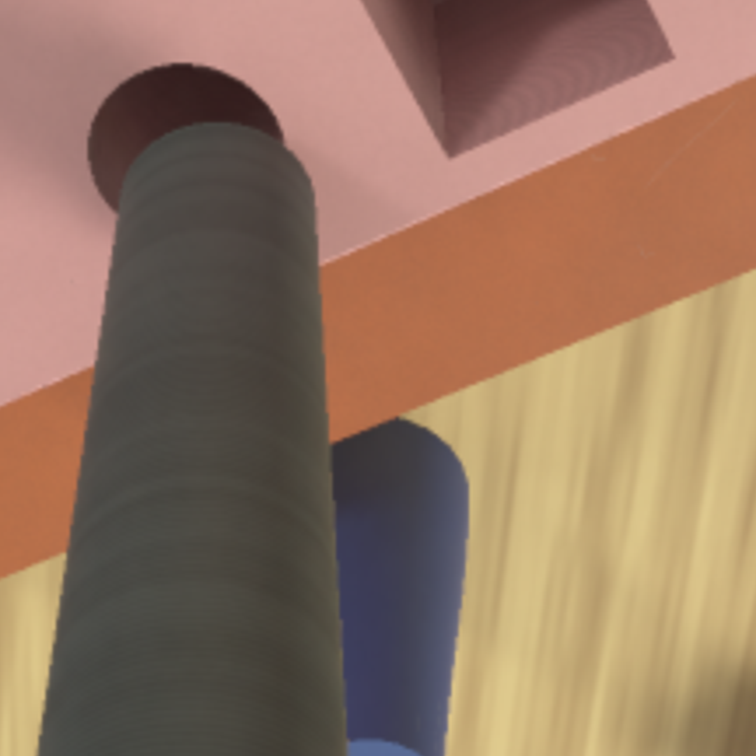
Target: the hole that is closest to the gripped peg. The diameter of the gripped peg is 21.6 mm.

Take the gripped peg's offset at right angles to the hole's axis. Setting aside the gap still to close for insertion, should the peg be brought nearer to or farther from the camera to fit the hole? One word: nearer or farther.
nearer
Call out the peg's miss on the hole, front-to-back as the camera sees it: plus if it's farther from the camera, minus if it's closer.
+4 mm
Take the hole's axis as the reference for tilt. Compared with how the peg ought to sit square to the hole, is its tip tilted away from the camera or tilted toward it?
Toward it
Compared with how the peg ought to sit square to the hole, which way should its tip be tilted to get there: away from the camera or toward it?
Away from the camera
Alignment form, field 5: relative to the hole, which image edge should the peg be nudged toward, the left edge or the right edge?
Left edge
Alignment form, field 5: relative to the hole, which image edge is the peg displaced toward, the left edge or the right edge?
Right edge
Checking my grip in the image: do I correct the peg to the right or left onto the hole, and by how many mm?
Left, 5 mm
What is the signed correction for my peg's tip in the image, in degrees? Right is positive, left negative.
5.0°
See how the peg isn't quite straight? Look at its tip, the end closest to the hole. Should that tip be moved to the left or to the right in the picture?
Right
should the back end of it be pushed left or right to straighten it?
left
